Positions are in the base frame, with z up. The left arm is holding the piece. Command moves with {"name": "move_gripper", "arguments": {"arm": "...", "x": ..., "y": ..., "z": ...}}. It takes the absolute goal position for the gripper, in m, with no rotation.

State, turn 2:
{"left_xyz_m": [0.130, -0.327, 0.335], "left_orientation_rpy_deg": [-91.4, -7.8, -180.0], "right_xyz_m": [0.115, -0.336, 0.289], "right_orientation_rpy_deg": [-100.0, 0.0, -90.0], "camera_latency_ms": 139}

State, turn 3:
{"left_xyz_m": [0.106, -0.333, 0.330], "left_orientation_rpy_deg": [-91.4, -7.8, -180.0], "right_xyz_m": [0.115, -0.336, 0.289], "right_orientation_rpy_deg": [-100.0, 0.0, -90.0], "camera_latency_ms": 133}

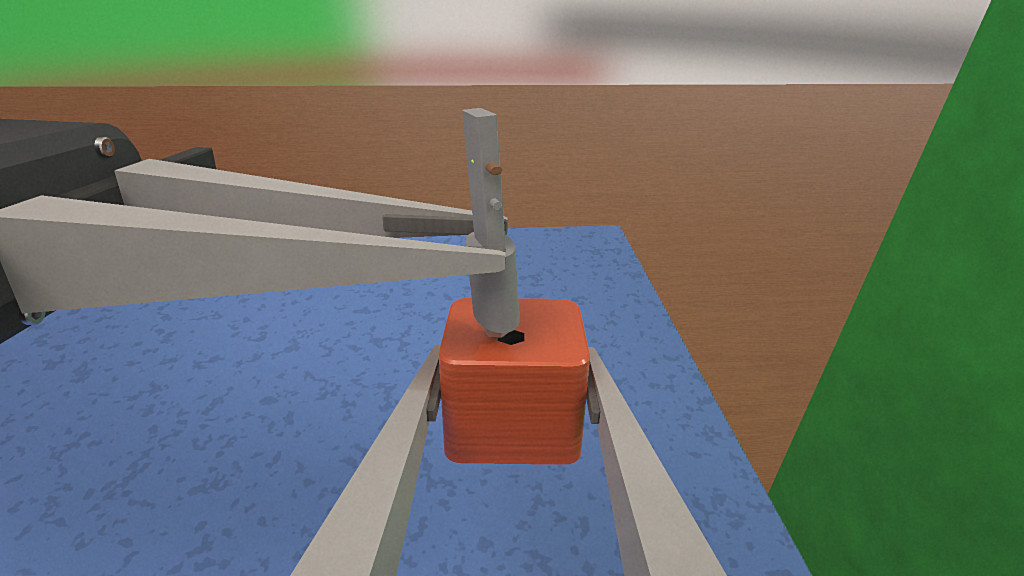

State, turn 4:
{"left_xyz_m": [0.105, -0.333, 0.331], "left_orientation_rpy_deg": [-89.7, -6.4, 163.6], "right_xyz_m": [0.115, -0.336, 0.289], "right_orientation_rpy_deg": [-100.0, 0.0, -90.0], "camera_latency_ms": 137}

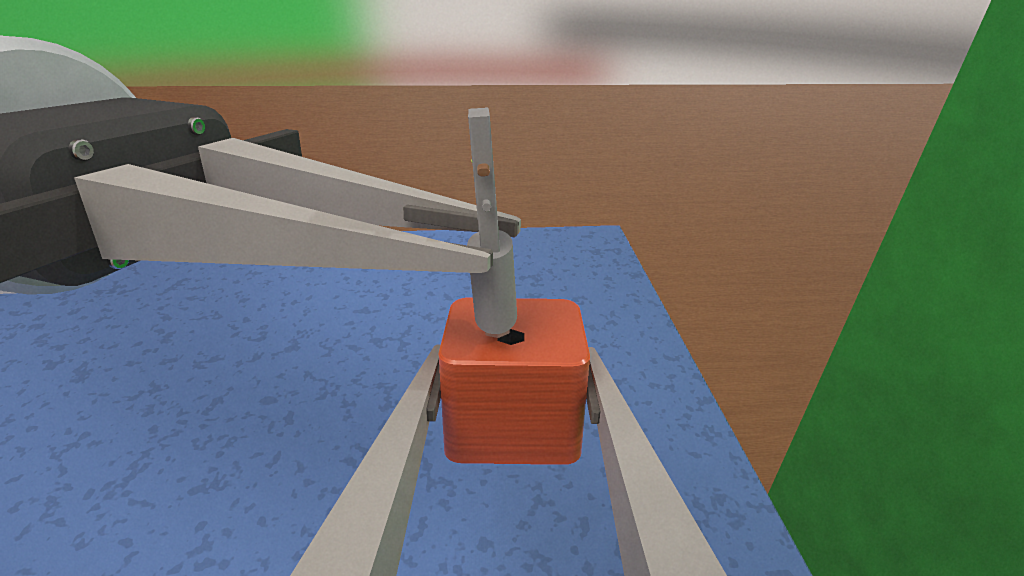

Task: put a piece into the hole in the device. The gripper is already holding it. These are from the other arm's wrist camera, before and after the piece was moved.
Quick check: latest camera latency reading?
137 ms
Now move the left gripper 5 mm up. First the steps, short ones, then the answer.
Now at [0.105, -0.333, 0.331]
Move by [0.000, 0.000, 0.005]
x: 0.105 + 0.000 = 0.105
y: -0.333 + 0.000 = -0.333
z: 0.331 + 0.005 = 0.336
Answer: {"name": "move_gripper", "arguments": {"arm": "left", "x": 0.105, "y": -0.333, "z": 0.336}}
